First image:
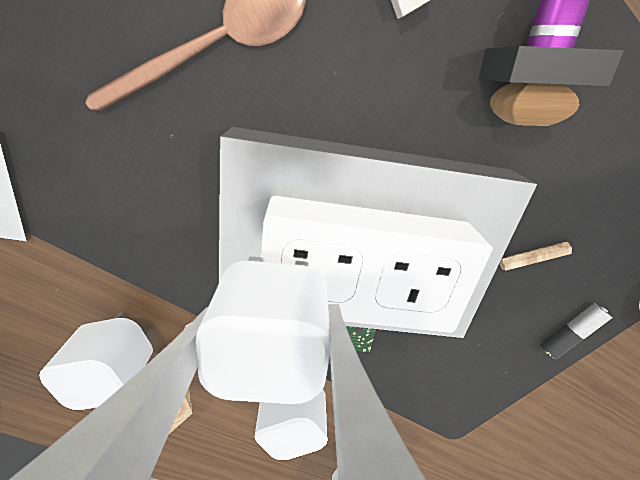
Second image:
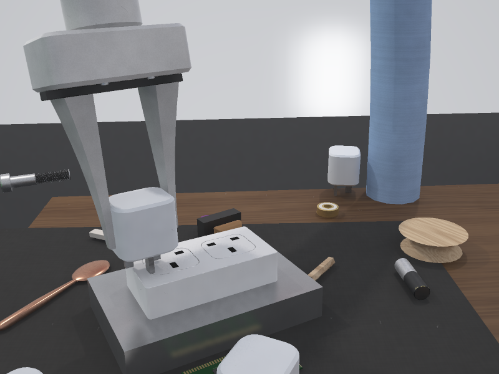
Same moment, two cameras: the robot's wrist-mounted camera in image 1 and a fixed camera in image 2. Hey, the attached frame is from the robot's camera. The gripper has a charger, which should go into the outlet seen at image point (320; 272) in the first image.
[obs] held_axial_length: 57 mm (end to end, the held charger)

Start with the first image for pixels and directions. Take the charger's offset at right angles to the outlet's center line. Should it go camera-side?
Yes.
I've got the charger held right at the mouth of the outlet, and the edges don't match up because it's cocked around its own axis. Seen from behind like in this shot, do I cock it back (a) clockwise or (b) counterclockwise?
a
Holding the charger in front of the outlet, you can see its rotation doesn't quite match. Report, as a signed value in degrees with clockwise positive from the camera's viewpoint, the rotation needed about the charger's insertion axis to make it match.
+2 degrees
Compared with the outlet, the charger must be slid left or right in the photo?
Right
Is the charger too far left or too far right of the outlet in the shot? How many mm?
Left, 20.9 mm
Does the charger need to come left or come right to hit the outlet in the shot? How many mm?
Right, 20.9 mm
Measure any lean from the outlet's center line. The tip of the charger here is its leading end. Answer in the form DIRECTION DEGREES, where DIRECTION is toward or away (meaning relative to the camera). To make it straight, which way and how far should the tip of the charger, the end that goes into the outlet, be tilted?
toward 2
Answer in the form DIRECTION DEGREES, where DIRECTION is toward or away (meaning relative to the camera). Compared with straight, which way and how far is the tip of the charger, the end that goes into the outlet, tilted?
away 2
